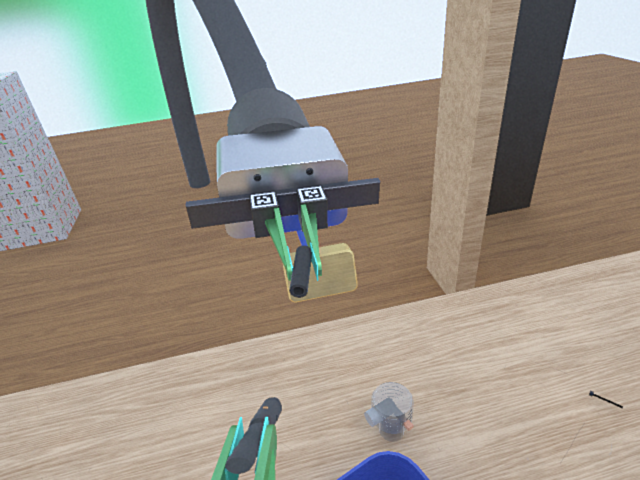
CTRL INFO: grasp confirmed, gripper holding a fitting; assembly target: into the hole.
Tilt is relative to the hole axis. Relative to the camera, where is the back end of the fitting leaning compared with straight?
Toward the camera
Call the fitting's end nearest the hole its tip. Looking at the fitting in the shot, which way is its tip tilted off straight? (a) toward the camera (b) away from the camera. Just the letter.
b
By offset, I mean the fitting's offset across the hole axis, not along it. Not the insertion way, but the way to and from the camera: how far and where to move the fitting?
5.0 mm closer to the camera
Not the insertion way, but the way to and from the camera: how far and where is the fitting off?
5.0 mm too far from the camera
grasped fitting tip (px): [274, 403]
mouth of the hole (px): [298, 291]
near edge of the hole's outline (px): [299, 287]
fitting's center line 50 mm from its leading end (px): [248, 447]
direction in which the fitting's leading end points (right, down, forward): [0.04, 0.13, 0.99]
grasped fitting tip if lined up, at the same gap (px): [282, 397]
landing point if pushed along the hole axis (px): [291, 297]
